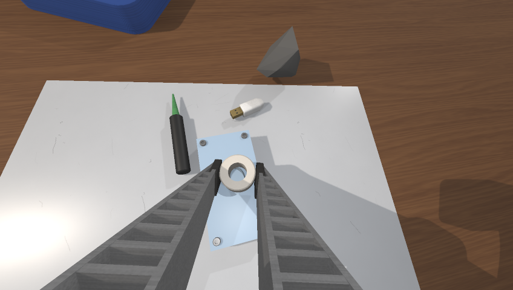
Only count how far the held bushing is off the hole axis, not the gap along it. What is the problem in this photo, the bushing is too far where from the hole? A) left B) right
B

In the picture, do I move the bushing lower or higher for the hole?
Move it lower in the picture.

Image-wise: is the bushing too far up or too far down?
Too far up

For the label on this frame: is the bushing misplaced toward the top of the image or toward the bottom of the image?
Top
